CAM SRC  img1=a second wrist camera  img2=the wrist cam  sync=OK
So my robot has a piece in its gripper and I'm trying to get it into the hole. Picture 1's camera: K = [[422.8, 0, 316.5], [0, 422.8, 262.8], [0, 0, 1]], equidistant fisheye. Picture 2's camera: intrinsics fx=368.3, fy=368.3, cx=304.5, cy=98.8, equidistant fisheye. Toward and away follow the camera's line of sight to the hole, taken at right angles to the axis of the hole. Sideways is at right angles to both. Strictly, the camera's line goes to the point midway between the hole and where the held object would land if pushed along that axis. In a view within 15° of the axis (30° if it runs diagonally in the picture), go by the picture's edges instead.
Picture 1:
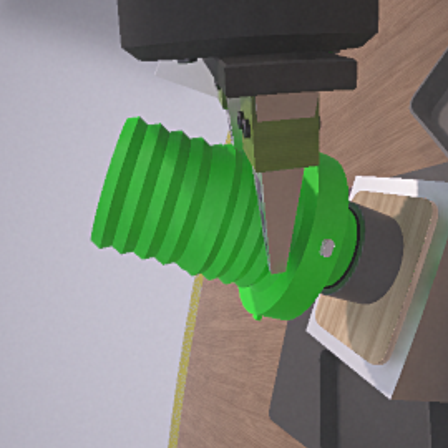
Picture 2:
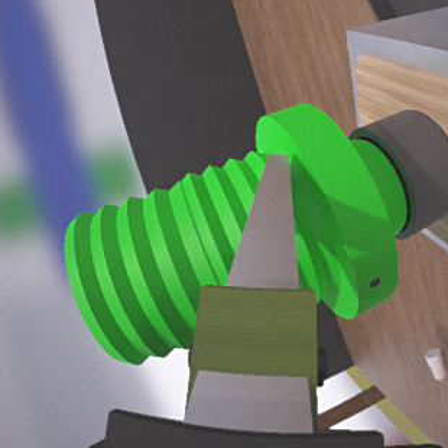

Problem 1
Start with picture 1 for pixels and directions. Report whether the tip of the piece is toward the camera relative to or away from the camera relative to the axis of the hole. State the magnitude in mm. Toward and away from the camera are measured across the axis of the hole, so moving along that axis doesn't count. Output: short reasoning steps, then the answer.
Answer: Picture 1: tip at (332, 246), hole at (334, 247)
Picture 2: tip at (375, 186), hole at (377, 186)
Let g be the gap along the axis, d the offset away from picture 1's camera, and s the offset downward in picture 1
s ≈ 0.0 mm
In picture 1 it looks 0.6 mm out along the axis: 0.87 g + 0.5 d = 0.6
In picture 2 it looks 0.6 mm out along the axis: 0.9 g - 0.28 d + 0.34 s = 0.6
Solving: g = 0.7 mm, d = 0.0 mm
=> 0.0 mm

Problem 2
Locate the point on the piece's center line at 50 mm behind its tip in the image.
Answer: (198, 205)

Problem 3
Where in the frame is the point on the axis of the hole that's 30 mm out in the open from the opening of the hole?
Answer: (257, 223)

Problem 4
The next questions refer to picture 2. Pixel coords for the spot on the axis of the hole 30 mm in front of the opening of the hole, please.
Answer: (281, 228)

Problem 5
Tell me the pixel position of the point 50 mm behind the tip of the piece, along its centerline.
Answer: (206, 257)

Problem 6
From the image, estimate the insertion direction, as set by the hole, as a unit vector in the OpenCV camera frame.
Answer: [0.89, -0.29, 0.35]

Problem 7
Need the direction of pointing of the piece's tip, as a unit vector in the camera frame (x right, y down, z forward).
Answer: [0.89, -0.29, 0.35]

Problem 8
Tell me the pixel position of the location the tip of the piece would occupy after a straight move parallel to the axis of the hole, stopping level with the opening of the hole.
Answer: (377, 186)

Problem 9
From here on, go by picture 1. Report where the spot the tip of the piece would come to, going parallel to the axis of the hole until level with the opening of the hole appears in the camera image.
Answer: (334, 247)
